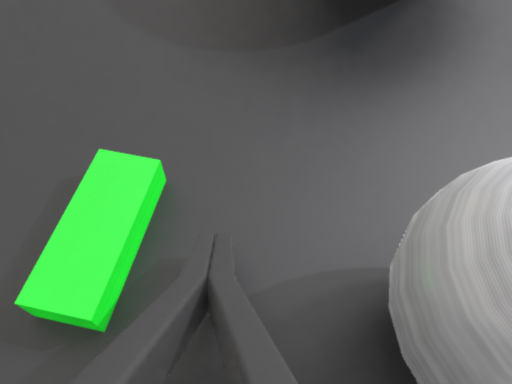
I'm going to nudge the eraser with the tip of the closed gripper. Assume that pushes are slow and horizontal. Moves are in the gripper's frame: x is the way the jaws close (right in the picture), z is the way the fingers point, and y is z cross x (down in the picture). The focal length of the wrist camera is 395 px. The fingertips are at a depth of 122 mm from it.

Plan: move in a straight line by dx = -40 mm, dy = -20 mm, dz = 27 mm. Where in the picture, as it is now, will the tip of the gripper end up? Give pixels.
[106, 161]

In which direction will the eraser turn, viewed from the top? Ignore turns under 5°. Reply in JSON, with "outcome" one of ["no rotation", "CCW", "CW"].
{"outcome": "CCW"}

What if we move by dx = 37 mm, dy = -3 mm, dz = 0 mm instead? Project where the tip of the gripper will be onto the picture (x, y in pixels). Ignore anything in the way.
[334, 243]
